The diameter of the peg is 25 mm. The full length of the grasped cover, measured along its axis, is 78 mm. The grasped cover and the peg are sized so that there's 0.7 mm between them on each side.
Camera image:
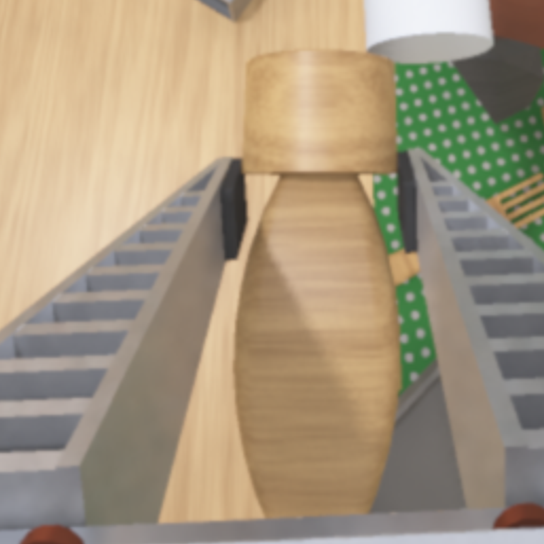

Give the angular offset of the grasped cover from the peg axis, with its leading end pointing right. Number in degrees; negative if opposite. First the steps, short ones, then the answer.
Leading end at (320, 64)
50 mm back along its center line: (318, 341)
If it were straight, that would be at (328, 343)
The difference has a component of 10.6 px left
At about 5.64 px/mm, that's 10.6 / 5.64 = 1.9 mm
Its back end leans asin(1.9 / 50) = 2° that way, so its leading end points right
So: 2
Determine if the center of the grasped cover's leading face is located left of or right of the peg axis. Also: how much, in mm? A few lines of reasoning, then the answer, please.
Leading end at (320, 64), peg at (429, 49)
Gap along the axis ≈ 2.1 mm
Pushed straight on, it lands at (320, 53)
Its miss has a component of 108.8 px left
Scale that way ≈ 5.02 px/mm
Offset = 108.8 / 5.02 = 21.7 mm
So: Left, 21.7 mm
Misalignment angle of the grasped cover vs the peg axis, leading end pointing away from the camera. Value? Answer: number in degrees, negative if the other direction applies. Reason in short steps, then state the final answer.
Leading end at (320, 64)
50 mm back along its center line: (318, 341)
If it were straight, that would be at (328, 343)
The difference has a component of 2.2 px away from the camera
At about 1.07 px/mm, that's 2.2 / 1.07 = 2.1 mm
Its back end leans asin(2.1 / 50) = 2° that way, so its leading end points toward the camera
So: -2
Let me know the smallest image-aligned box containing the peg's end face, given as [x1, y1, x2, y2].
[367, 32, 492, 63]
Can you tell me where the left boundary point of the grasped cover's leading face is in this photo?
(247, 64)
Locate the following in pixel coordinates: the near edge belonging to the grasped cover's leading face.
(313, 49)
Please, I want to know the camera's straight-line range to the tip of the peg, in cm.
13.6 cm
